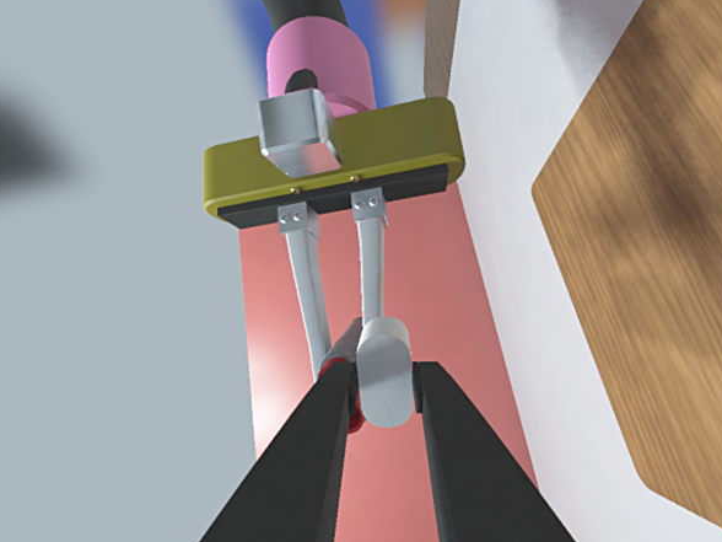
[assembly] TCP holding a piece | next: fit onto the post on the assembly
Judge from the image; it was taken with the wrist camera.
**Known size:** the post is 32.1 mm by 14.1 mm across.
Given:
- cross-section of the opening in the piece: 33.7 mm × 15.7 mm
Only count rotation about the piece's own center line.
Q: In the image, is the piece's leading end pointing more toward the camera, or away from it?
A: away
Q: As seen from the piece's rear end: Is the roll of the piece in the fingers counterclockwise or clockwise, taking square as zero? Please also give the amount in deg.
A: counterclockwise, 3°
